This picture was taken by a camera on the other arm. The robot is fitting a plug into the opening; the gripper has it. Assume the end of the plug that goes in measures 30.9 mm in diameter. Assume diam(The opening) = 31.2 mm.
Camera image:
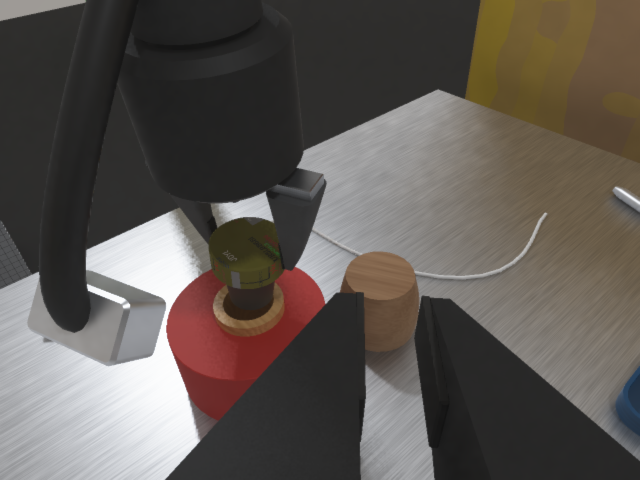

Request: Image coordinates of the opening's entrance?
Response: (248, 301)

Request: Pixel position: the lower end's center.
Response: (251, 293)

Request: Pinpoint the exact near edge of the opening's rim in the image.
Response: (252, 319)

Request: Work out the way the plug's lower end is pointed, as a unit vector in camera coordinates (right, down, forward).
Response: [-0.05, 0.72, 0.69]

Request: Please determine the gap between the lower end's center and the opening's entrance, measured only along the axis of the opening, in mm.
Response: 2.9 mm

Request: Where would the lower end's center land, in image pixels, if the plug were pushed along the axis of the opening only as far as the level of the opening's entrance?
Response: (252, 296)

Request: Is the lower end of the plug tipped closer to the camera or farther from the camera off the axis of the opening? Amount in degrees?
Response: Farther, 5 degrees

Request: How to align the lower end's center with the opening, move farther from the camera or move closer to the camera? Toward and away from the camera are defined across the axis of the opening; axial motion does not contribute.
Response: Closer

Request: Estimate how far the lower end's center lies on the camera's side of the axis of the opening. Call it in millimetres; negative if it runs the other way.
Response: -3.3

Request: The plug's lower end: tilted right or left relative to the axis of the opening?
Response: Left

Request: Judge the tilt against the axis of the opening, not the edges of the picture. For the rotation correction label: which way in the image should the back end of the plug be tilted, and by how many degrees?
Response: Left, 4°
